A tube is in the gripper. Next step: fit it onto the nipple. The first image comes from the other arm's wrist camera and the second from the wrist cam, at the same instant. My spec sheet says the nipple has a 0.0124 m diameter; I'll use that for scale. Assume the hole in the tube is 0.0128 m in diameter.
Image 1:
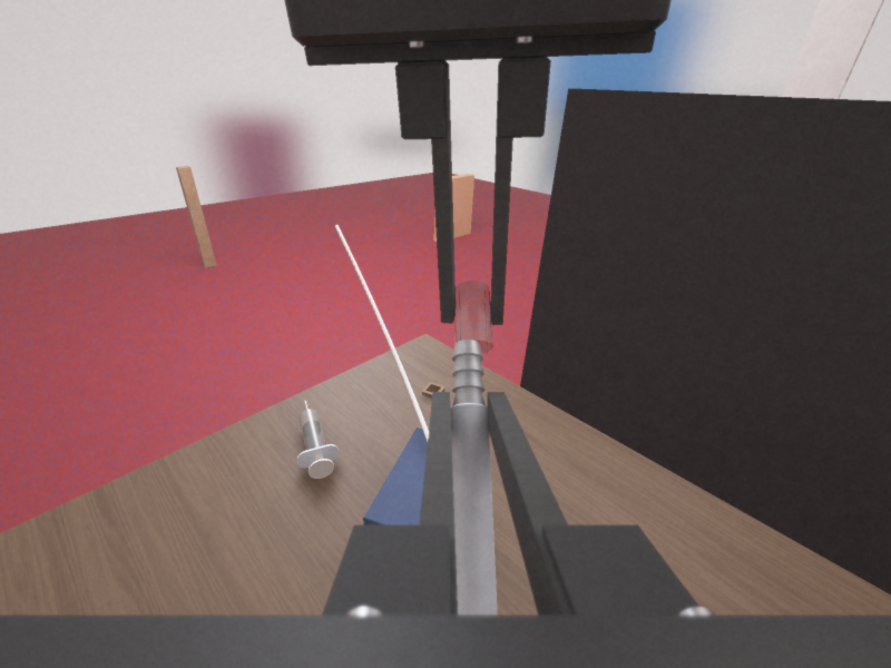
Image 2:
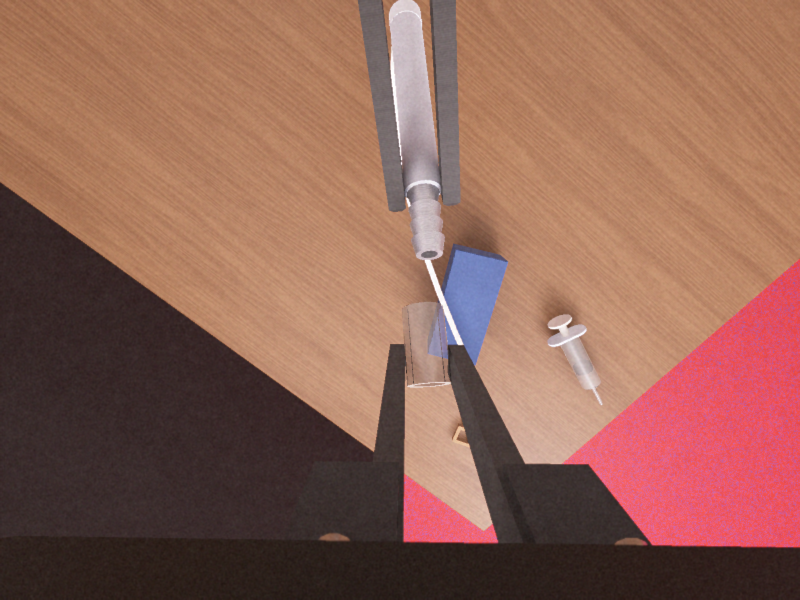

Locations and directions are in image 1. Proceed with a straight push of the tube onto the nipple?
No. Move the tube 3 mm to the left and 29 mm toward the viewer. Then slide it straight on.
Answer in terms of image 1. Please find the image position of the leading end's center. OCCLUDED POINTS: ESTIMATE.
[473, 348]
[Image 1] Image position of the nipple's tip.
[467, 344]
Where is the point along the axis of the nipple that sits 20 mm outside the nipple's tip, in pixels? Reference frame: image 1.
[466, 301]
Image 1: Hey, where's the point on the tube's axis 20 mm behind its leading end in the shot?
[472, 311]
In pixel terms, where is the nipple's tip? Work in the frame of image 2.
[429, 254]
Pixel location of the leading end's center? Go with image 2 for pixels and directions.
[422, 308]
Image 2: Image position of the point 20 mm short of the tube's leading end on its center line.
[426, 354]
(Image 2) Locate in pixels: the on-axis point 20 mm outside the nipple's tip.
[434, 307]
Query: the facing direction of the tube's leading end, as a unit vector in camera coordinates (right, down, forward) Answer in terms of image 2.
[-0.07, -0.95, 0.31]
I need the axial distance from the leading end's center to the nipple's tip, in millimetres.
11
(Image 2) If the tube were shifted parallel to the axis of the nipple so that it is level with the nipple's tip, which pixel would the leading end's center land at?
[420, 283]
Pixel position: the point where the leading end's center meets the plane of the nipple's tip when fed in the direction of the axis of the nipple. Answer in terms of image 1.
[474, 370]
